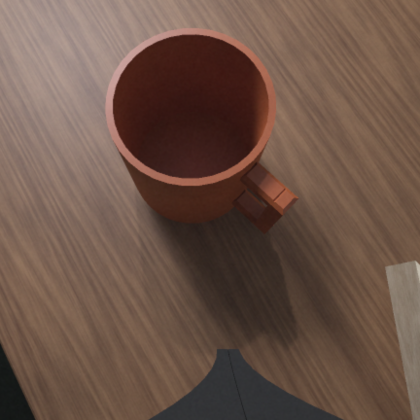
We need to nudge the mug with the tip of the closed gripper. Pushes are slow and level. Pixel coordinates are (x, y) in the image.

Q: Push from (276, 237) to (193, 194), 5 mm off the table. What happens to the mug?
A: It slides, and turns clockwise by about 25° (seen from above).
